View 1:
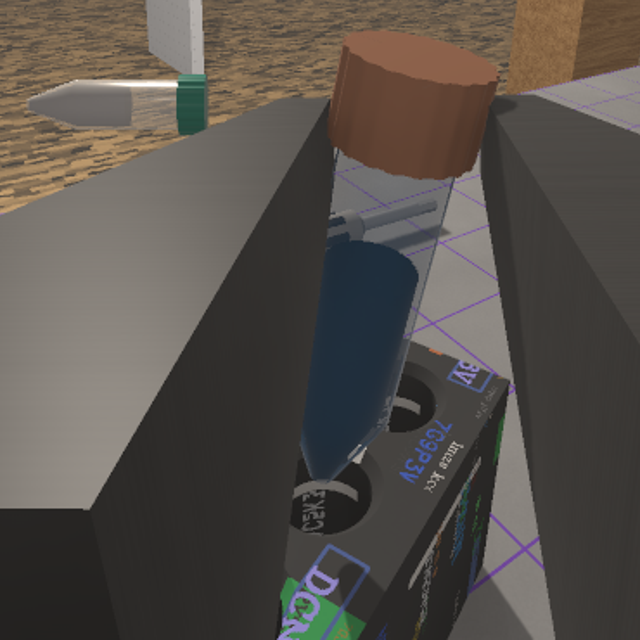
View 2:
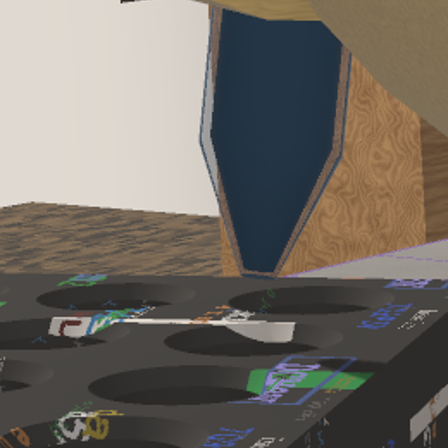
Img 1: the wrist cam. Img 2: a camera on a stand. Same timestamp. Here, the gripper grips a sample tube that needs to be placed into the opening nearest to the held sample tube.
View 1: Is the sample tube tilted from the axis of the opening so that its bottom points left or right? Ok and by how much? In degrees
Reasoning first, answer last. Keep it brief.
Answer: Bottom at [321, 473]
50 mm back along its center line: [384, 212]
If it were straight, that would be at [331, 206]
The difference has a component of 53.2 px right
At about 7.04 px/mm, that's 53.2 / 7.04 = 7.6 mm
Its top leans asin(7.6 / 50) = 9° that way, so its bottom points left
Answer: Left, 9°
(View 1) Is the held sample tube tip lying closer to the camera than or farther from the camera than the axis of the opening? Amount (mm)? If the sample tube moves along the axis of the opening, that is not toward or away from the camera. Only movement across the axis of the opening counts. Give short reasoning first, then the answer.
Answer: View 1: bottom at [321, 473], opening at [324, 483]
View 2: bottom at [258, 276], opening at [252, 338]
Let g be the gap along the axis, d the offset away from view 1's camera, and s the offset to the right in view 1
s ≈ -0.5 mm
In view 1 it looks 1.5 mm out along the axis: 0.67 g + 0.74 d = 1.5
In view 2 it looks 7.2 mm out along the axis: 0.98 g + 0.18 d + 0.05 s = 7.2
Solving: g = 8.4 mm, d = -5.6 mm
Answer: Closer, 5.6 mm
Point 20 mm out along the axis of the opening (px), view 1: [327, 394]
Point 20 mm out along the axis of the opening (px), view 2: [244, 172]
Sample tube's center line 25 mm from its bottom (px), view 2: [278, 65]
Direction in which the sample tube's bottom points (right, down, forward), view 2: [-0.10, 1.00, 0.01]
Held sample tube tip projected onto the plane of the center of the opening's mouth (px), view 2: [261, 347]
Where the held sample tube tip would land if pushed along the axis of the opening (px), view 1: [320, 509]
